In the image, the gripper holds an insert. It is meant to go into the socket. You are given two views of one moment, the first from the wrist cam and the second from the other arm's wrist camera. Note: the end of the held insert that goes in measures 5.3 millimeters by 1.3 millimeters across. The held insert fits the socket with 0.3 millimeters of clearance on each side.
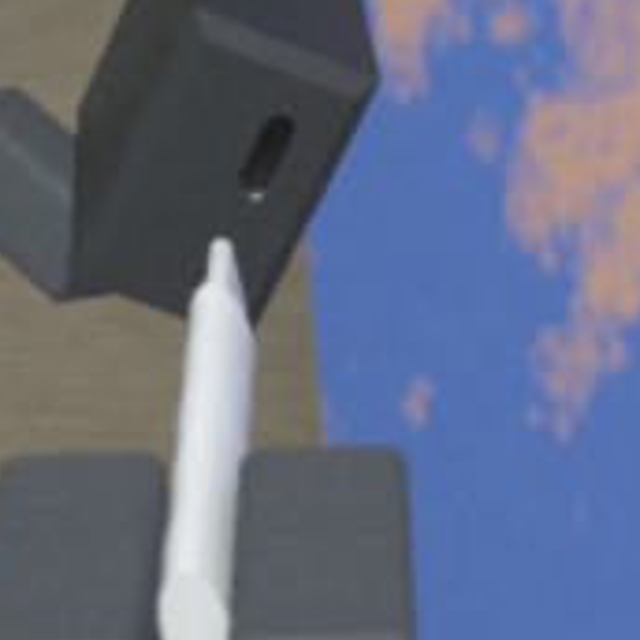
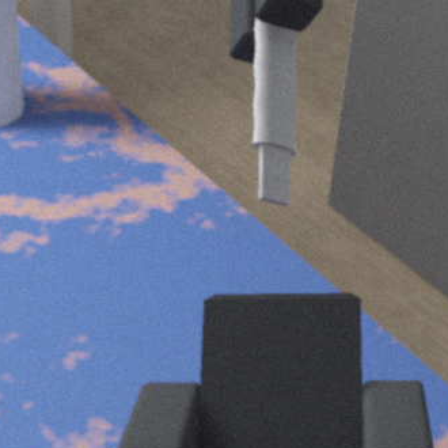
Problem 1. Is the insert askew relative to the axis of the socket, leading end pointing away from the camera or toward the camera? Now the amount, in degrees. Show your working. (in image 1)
If it were straight, the insert would be seen about 28° from end-on
It's seen about 26° from end-on
Its back end leans 28 - 26 = 2° toward the camera, so its leading end points away from the camera
So: away, 2°

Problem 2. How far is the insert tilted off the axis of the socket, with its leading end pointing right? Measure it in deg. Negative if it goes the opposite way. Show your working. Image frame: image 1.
Leading end at (228, 275)
30 mm back along its center line: (205, 536)
If it were straight, that would be at (248, 552)
The difference has a component of 41.0 px left
At about 19.89 px/mm, that's 41.0 / 19.89 = 2.1 mm
Its back end leans asin(2.1 / 30) = 4° that way, so its leading end points right
So: 4

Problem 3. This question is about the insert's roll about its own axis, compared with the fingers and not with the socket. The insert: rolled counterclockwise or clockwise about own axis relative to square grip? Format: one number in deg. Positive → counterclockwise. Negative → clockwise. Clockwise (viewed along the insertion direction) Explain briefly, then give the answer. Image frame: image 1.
Across its leading end, its midline runs from (217, 277) to (238, 273)
Square in the fingers, that would run from (217, 276) to (238, 275)
So it's rolled about 9° counterclockwise
So: 9

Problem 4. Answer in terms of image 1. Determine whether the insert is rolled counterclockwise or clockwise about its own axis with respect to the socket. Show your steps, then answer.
Across its leading end, its midline runs from (217, 277) to (238, 273)
Matched to the socket, that would run from (218, 271) to (237, 279)
So it's rolled about 36° counterclockwise
So: counterclockwise
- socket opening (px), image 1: (267, 157)
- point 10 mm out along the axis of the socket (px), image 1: (275, 223)
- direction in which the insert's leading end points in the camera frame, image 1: [0.01, -0.43, 0.90]
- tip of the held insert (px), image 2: (274, 202)
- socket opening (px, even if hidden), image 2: (263, 311)
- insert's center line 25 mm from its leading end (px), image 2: (275, 55)
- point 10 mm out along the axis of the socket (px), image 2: (265, 249)
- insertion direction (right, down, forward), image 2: [0.01, 0.95, -0.33]
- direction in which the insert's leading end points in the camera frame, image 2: [0.01, 0.97, -0.25]
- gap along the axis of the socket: 16.5 mm
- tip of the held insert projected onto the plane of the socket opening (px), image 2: (272, 304)
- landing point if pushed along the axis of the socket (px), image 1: (219, 161)

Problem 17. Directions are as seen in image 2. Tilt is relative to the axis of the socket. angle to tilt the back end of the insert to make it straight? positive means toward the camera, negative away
-4°

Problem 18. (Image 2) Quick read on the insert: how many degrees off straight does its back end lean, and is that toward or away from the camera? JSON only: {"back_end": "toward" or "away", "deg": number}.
{"back_end": "toward", "deg": 4}
